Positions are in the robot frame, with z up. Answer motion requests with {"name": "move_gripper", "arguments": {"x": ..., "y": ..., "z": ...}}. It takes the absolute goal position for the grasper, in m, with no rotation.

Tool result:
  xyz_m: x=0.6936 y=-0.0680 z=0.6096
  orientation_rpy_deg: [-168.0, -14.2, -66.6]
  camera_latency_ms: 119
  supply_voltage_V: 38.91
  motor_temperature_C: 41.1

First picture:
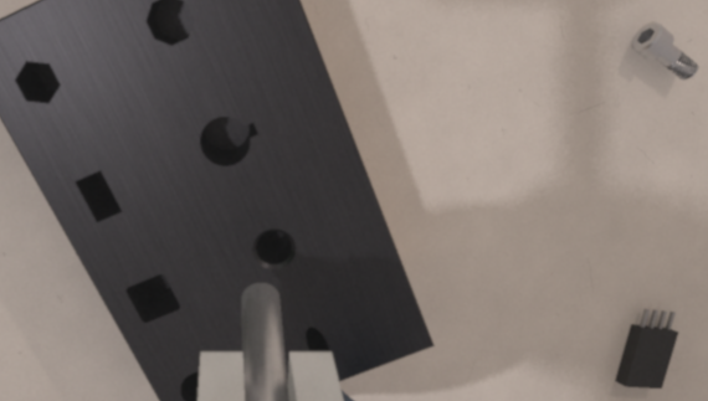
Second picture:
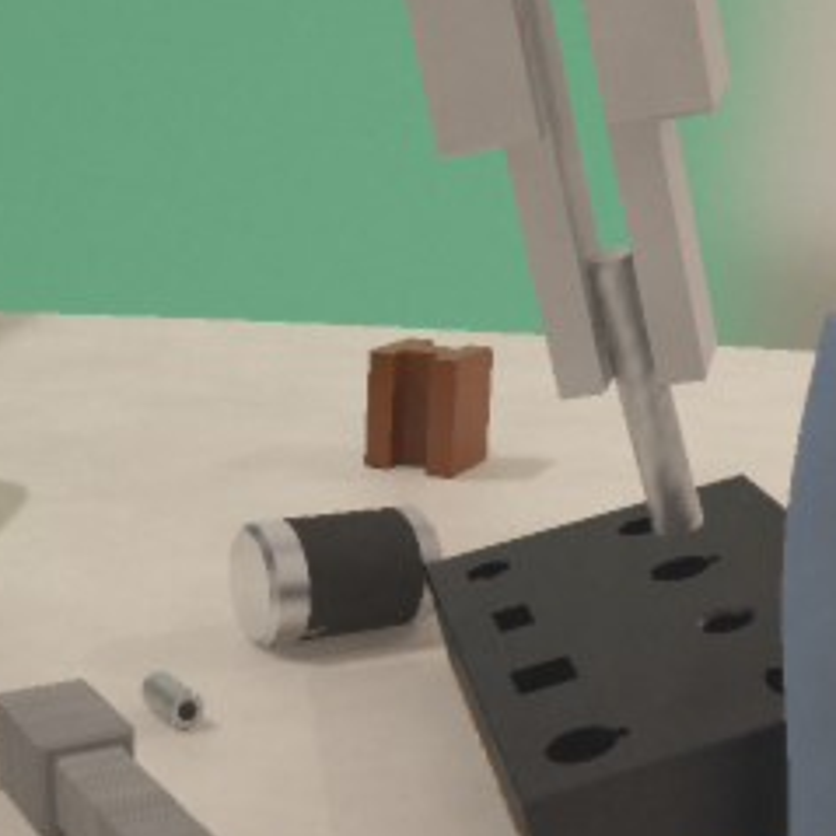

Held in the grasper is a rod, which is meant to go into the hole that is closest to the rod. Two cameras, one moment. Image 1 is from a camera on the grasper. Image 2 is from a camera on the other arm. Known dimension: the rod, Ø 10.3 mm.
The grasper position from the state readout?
x=0.6936 y=-0.0680 z=0.6096
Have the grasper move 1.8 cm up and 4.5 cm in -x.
{"name": "move_gripper", "arguments": {"x": 0.6486, "y": -0.0680, "z": 0.6276}}
